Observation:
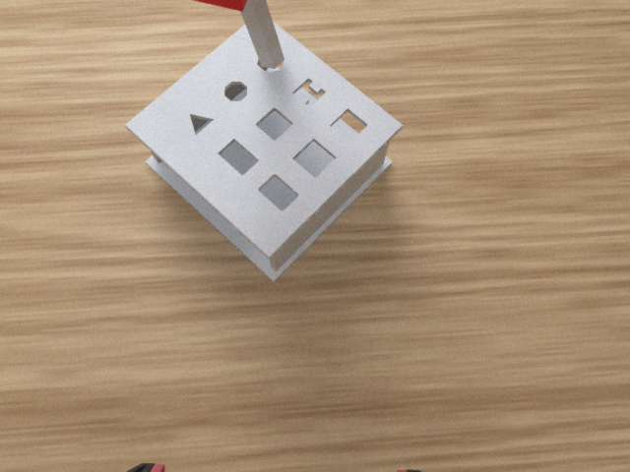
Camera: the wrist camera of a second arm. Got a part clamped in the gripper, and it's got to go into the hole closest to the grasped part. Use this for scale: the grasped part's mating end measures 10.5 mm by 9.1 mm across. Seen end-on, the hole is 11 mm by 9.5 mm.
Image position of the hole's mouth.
(270, 61)
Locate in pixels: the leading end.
(271, 57)
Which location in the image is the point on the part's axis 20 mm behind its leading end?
(259, 24)
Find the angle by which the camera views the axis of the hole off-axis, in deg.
36
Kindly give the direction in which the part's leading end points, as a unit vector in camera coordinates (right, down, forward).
[0.13, 0.30, 0.95]
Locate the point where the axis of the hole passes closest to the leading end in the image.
(270, 56)
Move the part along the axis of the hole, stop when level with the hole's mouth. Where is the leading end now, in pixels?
(271, 62)
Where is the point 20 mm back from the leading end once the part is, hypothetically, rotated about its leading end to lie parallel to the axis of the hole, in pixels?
(268, 22)
